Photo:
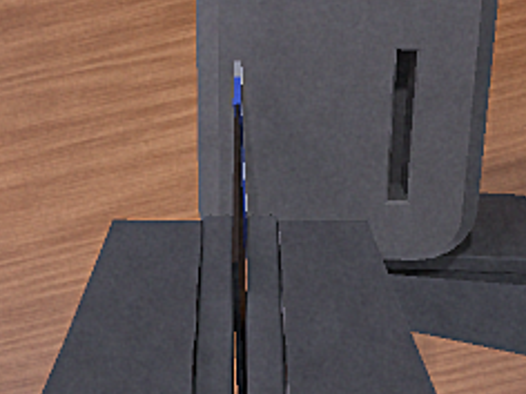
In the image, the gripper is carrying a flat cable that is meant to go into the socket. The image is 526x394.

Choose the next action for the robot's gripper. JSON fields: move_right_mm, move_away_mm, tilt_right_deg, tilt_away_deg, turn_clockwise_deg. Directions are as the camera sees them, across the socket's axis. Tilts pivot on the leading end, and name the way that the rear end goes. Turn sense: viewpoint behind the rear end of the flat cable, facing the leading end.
{"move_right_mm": 15.3, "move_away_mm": 3.7, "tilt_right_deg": 0, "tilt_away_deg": -1, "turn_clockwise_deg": 2}
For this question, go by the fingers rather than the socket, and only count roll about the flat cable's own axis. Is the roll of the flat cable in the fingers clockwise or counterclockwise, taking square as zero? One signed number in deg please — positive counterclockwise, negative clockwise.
2
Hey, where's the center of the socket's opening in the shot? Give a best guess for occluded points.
(402, 128)
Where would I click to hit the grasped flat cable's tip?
(240, 133)
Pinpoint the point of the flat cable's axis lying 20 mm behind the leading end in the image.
(239, 249)
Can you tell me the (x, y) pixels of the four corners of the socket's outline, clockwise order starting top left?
(397, 50), (418, 50), (407, 201), (388, 201)
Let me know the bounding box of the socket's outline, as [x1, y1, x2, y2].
[388, 50, 418, 201]
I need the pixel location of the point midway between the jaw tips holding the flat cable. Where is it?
(239, 292)
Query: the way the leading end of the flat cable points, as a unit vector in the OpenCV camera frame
[0.00, -0.32, 0.95]
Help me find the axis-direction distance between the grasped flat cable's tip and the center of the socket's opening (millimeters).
1.8
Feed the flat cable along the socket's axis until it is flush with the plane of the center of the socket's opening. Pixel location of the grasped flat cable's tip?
(240, 125)
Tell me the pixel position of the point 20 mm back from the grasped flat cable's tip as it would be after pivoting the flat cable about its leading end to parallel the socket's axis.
(239, 245)
